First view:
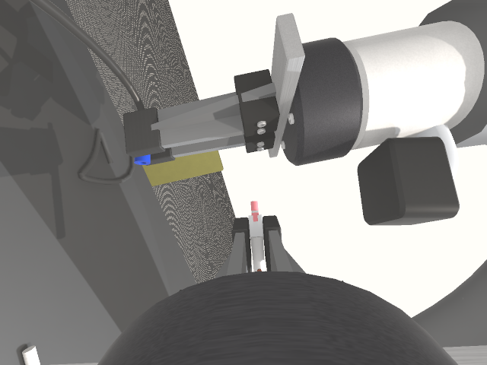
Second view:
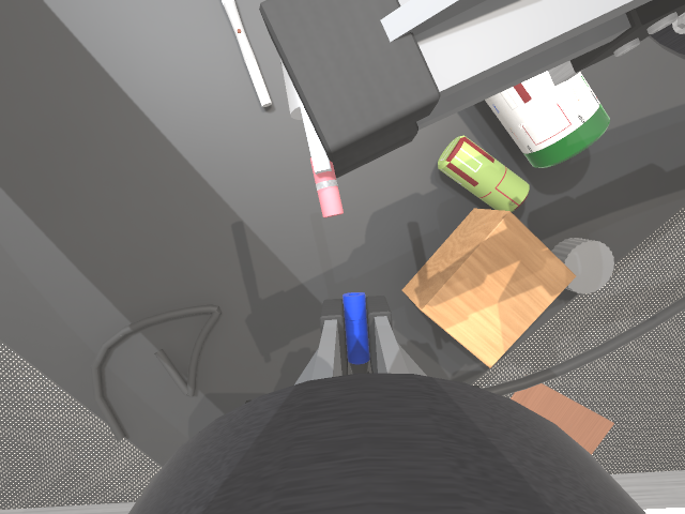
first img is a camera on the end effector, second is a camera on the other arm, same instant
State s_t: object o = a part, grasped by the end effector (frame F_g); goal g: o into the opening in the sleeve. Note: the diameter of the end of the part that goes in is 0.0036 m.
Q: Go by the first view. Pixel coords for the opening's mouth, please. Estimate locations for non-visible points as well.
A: (142, 163)

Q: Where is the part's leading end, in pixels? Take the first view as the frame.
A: (254, 201)

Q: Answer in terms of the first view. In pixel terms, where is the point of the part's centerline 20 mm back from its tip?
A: (257, 240)

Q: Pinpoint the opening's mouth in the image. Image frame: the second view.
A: (353, 294)

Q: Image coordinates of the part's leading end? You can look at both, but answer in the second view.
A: (333, 215)

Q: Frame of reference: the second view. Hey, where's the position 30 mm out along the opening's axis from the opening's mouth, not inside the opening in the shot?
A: (347, 209)

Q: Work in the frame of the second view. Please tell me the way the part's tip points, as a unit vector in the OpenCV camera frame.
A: [0.22, 0.97, 0.06]

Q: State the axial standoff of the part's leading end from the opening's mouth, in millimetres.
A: 25

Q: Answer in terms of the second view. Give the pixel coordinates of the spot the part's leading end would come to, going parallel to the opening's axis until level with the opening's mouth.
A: (344, 354)

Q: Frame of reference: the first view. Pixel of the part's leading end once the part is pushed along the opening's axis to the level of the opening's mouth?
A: (250, 155)

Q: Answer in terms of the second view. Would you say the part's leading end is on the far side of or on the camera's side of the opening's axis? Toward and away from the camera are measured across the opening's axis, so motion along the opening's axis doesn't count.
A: Camera's side

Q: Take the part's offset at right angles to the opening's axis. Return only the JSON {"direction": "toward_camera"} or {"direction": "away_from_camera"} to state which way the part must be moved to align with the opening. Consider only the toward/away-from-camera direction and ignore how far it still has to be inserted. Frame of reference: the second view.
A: {"direction": "away_from_camera"}

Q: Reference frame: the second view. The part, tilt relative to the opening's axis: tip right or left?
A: Right

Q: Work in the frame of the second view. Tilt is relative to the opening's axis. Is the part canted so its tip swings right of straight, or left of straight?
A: Right

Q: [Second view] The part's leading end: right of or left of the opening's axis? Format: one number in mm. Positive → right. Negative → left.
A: -3

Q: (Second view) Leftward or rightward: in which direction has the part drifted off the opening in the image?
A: Leftward

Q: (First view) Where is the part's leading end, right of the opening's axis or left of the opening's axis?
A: Right
